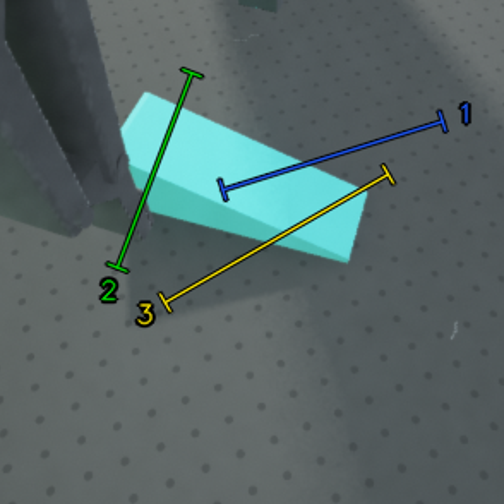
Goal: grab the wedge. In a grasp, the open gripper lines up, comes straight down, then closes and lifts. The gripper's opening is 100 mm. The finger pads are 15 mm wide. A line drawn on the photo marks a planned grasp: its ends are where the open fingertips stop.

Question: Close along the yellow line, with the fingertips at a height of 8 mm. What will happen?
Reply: It slips out of the fingers as they lift.
